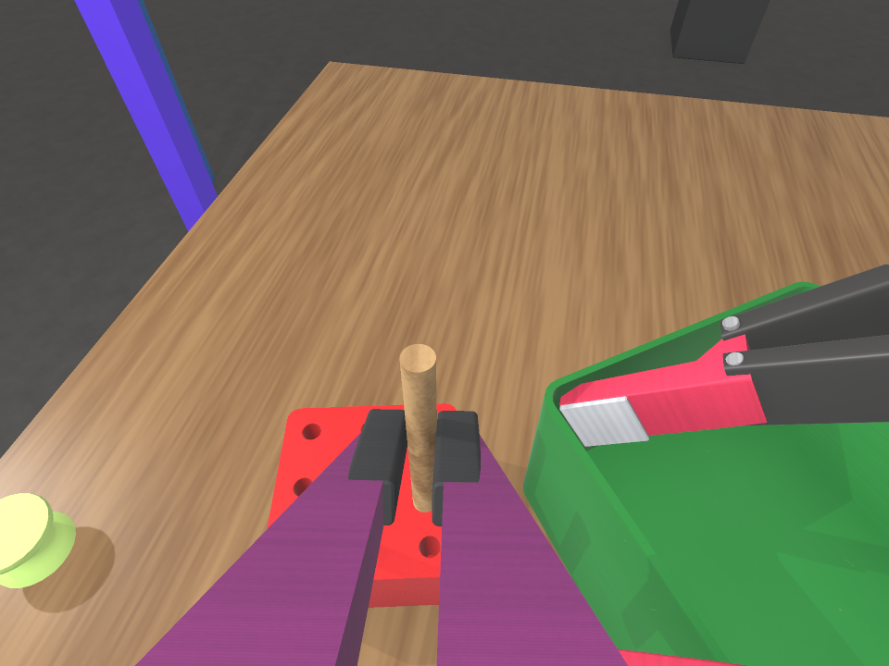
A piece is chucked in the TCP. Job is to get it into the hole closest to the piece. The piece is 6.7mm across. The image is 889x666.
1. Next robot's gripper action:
It's lined up and straight, so slide it straight in.
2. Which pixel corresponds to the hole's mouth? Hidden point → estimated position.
(430, 546)
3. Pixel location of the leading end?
(425, 500)
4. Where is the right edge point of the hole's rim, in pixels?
(440, 544)
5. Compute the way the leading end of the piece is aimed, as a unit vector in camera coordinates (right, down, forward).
[-0.02, 0.66, 0.75]
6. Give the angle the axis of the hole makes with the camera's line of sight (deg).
18
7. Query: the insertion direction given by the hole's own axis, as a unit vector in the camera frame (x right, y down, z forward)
[0.00, 0.64, 0.77]
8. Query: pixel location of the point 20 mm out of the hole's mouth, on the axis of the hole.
(427, 524)
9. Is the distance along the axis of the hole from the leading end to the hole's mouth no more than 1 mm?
No
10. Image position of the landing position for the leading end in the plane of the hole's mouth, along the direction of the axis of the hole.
(430, 545)
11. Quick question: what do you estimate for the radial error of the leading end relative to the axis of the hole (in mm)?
0.1
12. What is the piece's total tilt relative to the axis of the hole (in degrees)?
2
